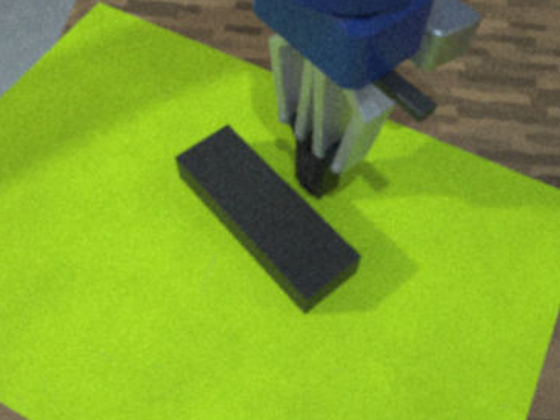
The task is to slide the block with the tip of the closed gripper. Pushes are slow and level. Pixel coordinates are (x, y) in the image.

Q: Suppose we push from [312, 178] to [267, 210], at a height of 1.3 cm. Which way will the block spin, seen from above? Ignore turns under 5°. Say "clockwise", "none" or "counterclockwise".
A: none

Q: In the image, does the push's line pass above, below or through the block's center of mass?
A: Through it

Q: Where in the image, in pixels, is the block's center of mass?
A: [264, 213]

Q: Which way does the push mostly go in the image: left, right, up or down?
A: left
